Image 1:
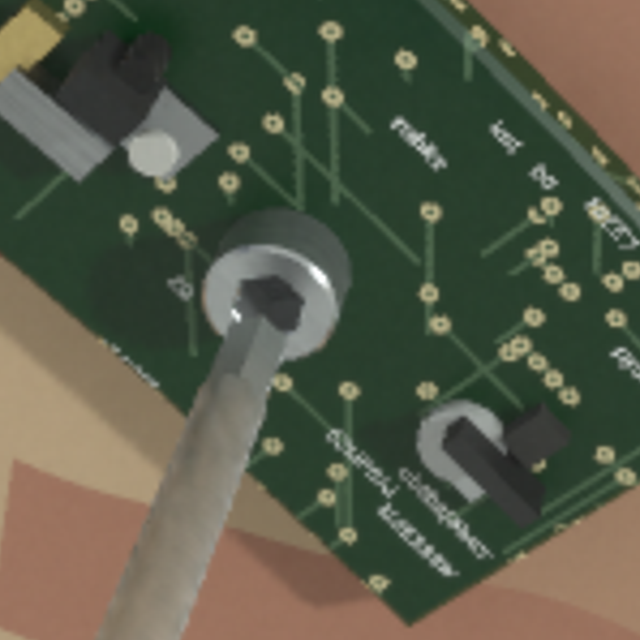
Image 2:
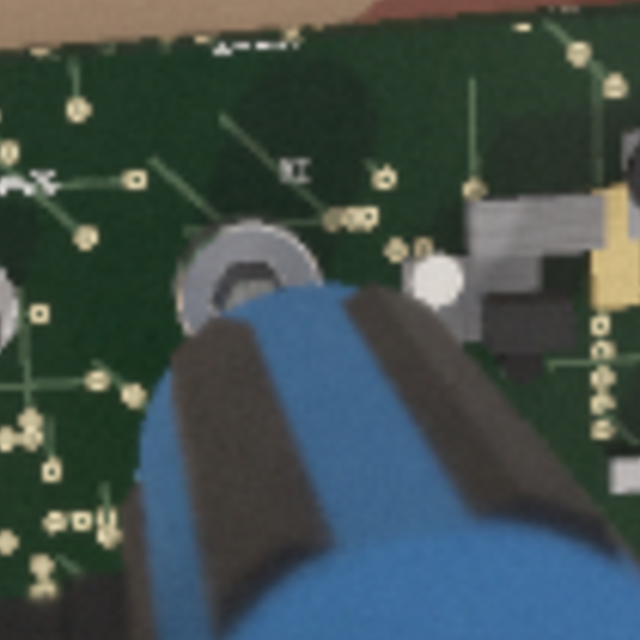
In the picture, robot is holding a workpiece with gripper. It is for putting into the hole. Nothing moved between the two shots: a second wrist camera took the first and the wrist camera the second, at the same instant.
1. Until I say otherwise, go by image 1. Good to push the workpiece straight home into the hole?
Yes. It's lined up and straight, so push it straight in.
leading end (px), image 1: [256, 340]
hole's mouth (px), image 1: [268, 306]
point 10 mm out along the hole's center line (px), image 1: [244, 365]
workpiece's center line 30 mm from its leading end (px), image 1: [174, 547]
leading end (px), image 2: [255, 312]
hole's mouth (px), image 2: [250, 298]
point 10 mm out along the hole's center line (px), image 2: [258, 315]
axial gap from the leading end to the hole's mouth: 6 mm
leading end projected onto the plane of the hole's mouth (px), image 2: [250, 301]
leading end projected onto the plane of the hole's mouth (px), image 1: [270, 304]
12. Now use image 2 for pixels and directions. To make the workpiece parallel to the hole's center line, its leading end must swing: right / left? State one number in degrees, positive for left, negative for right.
0
